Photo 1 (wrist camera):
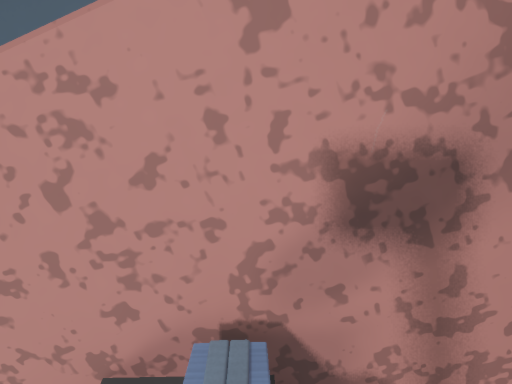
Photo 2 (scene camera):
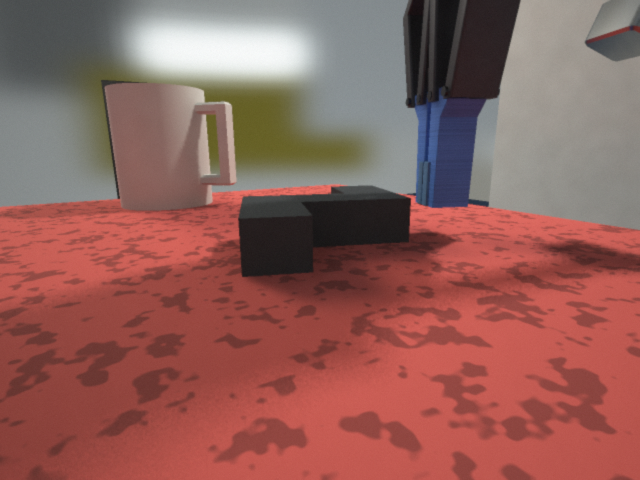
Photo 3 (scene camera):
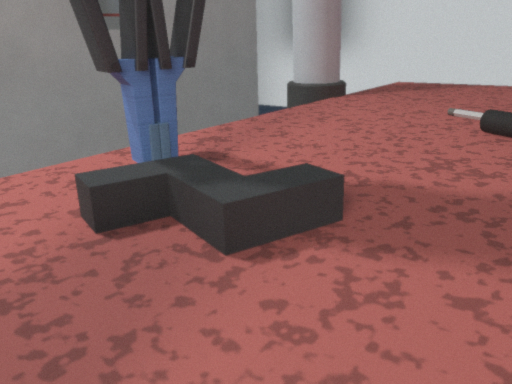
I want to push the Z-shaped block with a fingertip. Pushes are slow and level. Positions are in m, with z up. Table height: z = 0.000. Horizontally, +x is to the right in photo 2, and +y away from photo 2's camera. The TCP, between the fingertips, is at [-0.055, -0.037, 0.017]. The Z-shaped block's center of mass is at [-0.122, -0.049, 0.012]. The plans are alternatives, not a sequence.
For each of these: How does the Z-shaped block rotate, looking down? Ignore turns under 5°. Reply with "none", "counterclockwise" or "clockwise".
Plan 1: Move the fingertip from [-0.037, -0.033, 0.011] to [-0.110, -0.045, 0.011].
none
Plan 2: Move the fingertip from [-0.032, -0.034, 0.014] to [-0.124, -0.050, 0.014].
none
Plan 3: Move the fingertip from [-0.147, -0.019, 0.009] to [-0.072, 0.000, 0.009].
clockwise
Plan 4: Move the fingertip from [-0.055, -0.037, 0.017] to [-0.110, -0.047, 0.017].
none
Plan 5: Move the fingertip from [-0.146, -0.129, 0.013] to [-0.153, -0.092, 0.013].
clockwise
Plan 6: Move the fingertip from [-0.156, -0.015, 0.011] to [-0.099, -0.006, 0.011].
clockwise
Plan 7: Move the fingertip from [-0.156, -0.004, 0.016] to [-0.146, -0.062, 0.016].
counterclockwise
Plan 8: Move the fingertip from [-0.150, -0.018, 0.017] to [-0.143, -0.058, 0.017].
counterclockwise
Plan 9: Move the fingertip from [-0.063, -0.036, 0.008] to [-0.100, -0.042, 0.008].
none
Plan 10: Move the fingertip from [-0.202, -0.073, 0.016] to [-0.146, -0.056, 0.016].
none
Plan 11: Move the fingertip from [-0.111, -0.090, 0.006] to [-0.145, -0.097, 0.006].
clockwise
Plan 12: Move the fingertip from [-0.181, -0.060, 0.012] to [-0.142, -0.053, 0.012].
none
